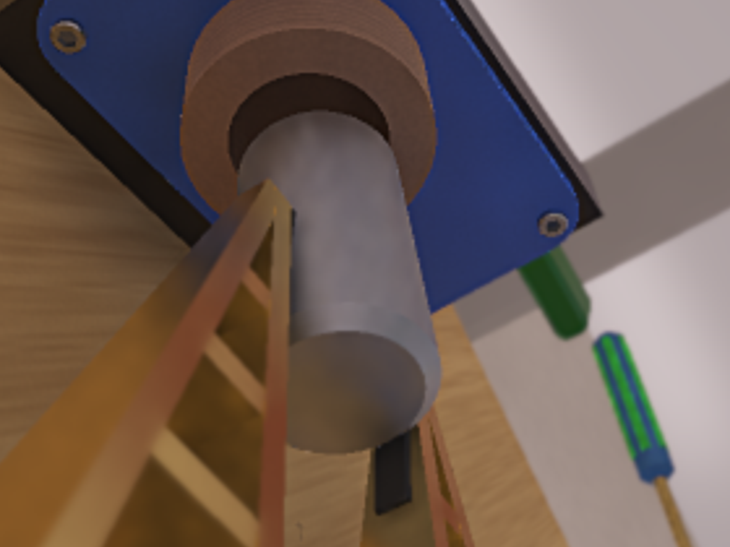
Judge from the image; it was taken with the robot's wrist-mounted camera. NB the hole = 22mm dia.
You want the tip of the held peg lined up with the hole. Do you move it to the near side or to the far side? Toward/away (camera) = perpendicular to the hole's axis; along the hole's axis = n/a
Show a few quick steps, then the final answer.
Tip at (317, 174), hole at (309, 144)
Gap along the axis ≈ 1.9 mm
Pushed straight in, it lands at (317, 166)
Its miss has a component of 22.3 px to the far side
Scale that way ≈ 6.13 px/mm
Offset = 22.3 / 6.13 = 3.6 mm
So: Near side
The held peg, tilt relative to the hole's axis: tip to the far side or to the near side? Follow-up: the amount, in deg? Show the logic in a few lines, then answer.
If it were straight, the held peg would be seen about 35° from end-on
It's seen about 32° from end-on
Its rear end leans 35 - 32 = 3° to the near side, so its tip points to the far side
So: 3° to the far side
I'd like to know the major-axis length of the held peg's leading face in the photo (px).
129
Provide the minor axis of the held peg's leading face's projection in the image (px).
110
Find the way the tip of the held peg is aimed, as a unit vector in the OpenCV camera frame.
[-0.11, -0.61, 0.78]
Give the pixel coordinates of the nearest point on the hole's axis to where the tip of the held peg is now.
(309, 152)
